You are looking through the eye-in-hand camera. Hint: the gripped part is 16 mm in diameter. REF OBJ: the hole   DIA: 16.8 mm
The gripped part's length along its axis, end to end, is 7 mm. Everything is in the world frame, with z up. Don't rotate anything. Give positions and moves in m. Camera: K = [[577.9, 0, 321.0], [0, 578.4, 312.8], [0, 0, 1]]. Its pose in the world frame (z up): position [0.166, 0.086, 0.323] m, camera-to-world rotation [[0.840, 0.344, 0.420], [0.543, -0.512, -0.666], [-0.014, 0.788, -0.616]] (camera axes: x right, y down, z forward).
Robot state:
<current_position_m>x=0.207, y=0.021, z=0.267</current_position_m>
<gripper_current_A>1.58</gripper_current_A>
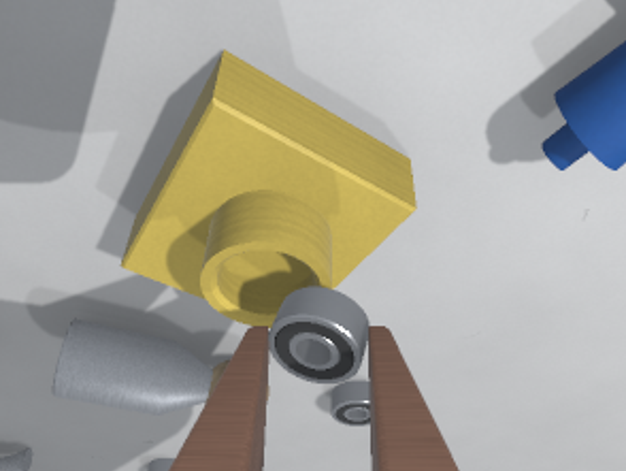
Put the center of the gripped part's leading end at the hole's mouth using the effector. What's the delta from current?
x=-0.011, y=-0.001, z=-0.003
